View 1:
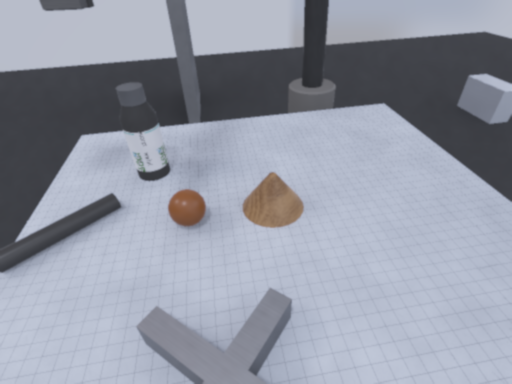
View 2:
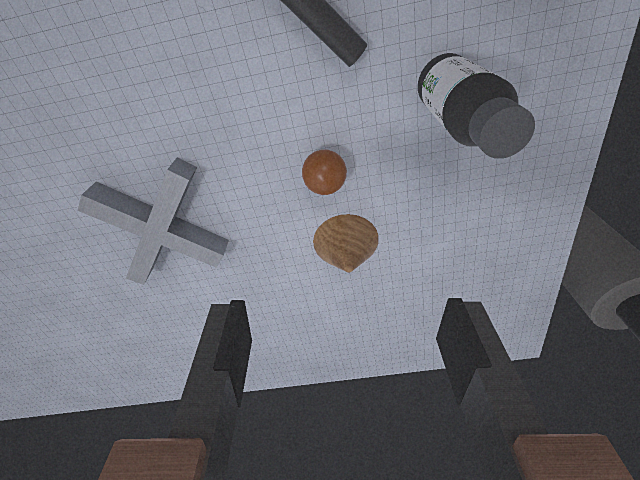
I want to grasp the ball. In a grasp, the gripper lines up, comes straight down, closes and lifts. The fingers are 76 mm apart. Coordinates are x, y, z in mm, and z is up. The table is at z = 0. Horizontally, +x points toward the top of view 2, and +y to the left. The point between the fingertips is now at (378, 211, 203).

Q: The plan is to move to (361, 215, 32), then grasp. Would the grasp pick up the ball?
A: No
